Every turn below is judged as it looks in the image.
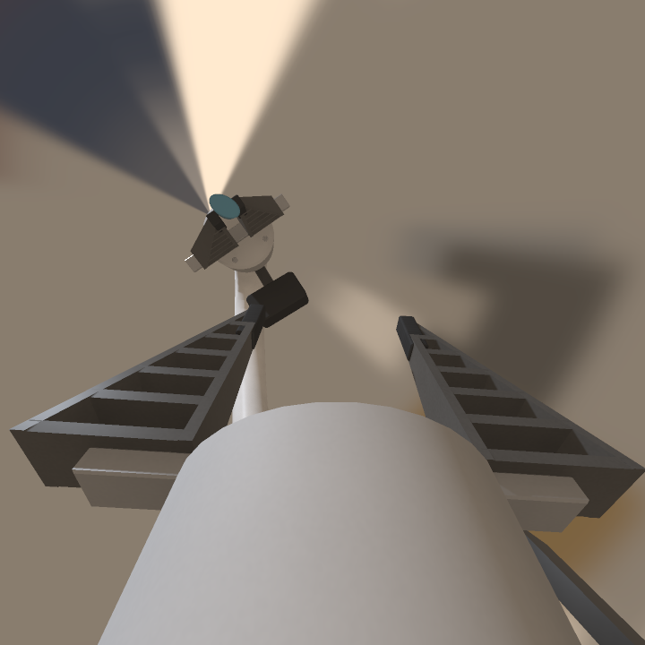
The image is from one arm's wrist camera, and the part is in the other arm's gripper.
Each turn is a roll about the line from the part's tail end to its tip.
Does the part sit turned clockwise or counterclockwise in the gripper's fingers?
counterclockwise
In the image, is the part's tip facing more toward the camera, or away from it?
toward
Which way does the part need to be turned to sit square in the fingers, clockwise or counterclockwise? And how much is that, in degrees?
clockwise, 29.5°
